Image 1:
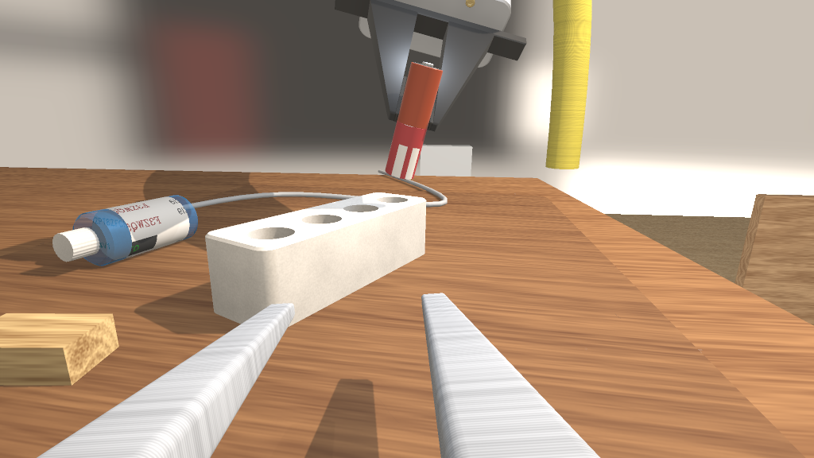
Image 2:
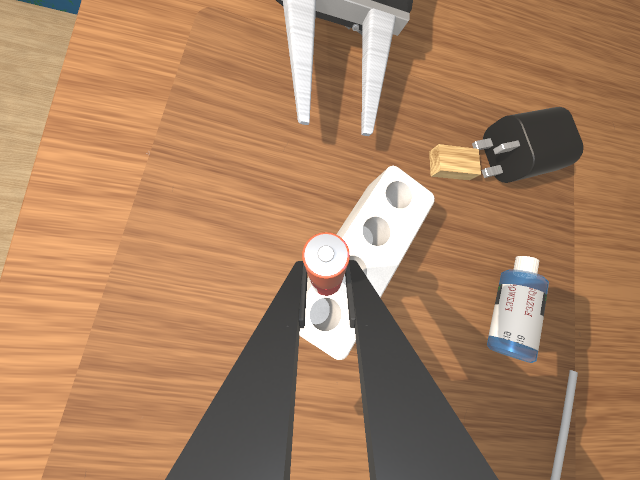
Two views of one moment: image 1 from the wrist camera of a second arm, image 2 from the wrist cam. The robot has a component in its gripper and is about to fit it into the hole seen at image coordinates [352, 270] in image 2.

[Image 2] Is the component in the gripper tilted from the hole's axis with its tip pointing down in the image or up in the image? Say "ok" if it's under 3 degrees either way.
down
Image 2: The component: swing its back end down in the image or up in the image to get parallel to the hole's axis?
down
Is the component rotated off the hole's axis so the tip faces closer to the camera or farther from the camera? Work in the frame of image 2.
farther
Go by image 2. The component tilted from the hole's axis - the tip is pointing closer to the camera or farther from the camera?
farther
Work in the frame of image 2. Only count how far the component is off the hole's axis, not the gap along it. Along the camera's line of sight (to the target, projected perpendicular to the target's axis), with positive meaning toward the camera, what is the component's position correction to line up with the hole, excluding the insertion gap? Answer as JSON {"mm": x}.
{"mm": -18.6}
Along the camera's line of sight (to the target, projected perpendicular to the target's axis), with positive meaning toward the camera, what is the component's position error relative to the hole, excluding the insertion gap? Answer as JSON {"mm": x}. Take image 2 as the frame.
{"mm": 18.6}
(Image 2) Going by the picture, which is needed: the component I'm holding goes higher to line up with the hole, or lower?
higher
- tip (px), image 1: (399, 174)
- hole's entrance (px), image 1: (361, 208)
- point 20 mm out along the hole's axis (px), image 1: (360, 166)
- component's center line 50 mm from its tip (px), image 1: (427, 65)
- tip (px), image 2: (326, 280)
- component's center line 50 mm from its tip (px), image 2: (325, 254)
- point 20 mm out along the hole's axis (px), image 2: (365, 268)
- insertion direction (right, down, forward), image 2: [-0.21, 0.16, 0.96]
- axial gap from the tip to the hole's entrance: 15.6 mm
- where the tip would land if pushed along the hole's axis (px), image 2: (319, 280)
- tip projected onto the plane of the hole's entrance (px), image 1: (398, 206)
